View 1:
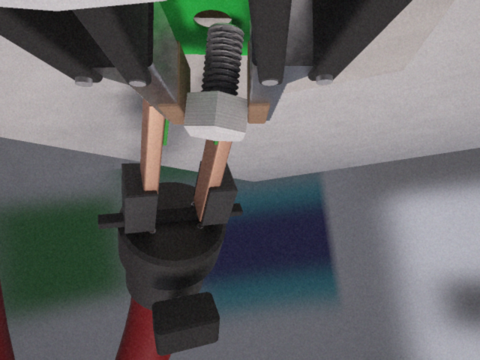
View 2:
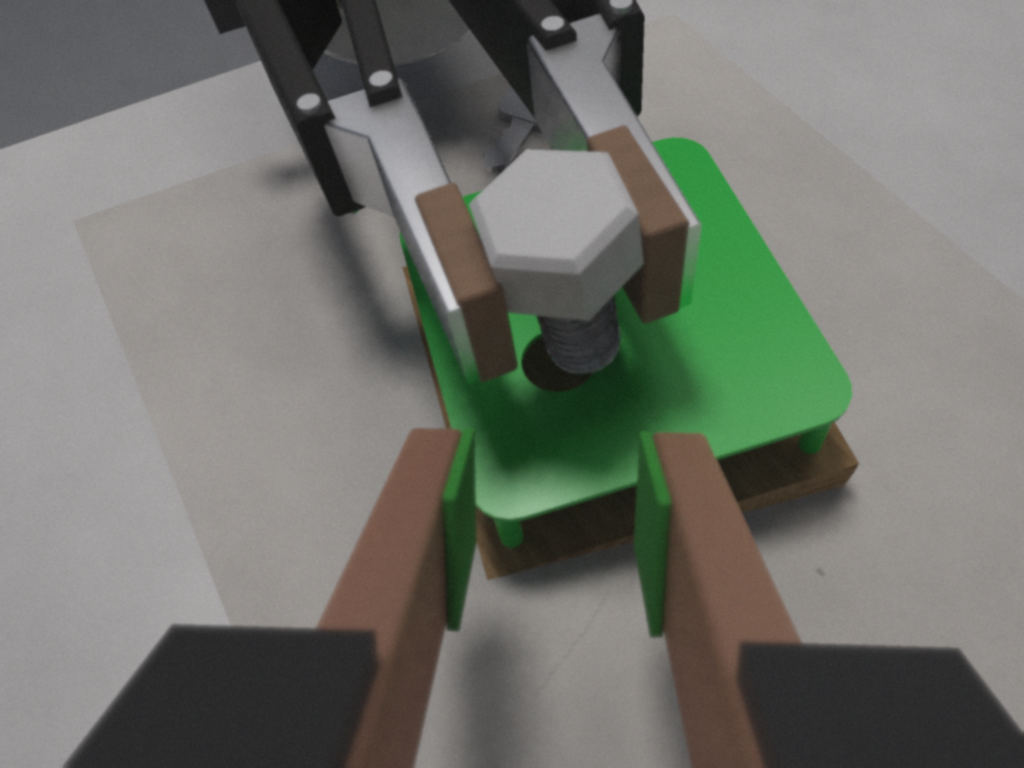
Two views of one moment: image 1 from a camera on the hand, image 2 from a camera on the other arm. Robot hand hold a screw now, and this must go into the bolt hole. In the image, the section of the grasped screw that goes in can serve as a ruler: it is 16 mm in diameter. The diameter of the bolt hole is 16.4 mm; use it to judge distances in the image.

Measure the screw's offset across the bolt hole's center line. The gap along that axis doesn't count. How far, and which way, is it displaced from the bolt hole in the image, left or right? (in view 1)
6 mm right
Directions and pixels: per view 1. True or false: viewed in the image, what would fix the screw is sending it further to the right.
False
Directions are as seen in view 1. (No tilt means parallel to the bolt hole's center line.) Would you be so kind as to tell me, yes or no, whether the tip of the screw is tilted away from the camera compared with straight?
No
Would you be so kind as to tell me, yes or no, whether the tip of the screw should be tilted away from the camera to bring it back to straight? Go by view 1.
Yes
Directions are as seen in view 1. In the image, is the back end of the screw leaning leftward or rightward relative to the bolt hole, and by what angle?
Leftward, 5.9°
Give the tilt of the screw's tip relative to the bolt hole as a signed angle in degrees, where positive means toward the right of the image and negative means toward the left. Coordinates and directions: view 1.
+5.9°
